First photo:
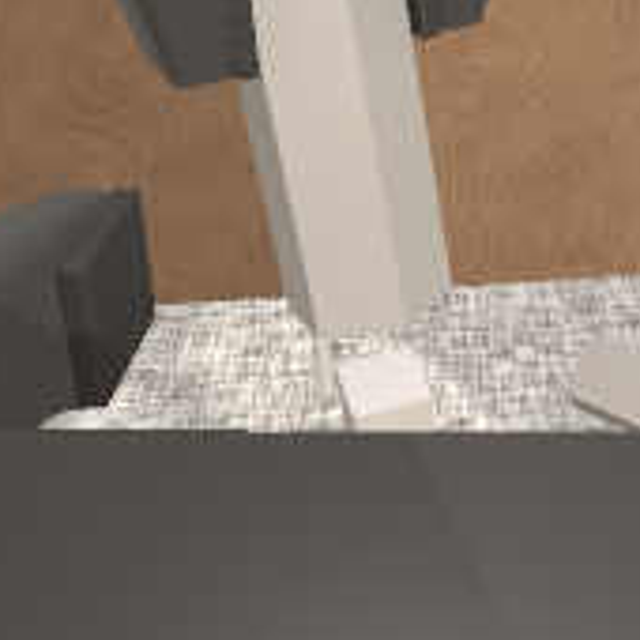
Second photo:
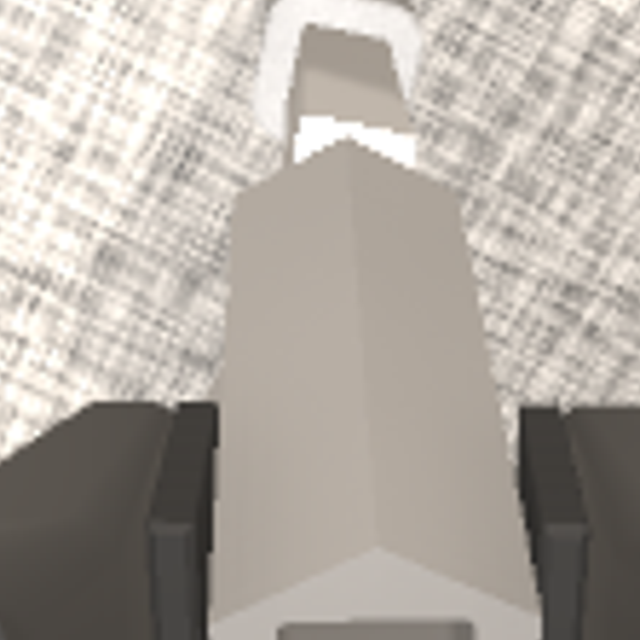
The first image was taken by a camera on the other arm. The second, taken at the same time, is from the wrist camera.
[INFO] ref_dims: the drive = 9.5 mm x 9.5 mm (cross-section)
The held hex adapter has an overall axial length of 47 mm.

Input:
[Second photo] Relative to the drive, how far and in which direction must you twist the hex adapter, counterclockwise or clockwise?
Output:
Twist it 12.5° clockwise.

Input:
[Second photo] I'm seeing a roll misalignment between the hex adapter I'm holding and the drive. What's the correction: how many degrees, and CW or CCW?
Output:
12.5° CW

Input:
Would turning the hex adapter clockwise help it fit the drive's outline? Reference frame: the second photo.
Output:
Yes.

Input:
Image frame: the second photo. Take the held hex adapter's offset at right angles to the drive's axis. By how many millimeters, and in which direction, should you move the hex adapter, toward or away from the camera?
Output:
2.4 mm toward the camera

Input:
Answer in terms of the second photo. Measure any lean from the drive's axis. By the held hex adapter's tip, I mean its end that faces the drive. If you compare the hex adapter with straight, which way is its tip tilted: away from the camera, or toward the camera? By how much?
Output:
Toward the camera, 10.8 degrees

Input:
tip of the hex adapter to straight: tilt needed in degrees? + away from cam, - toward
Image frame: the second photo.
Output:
+10.8°

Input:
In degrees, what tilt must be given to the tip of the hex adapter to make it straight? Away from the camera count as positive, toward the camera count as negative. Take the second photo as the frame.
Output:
+10.8°
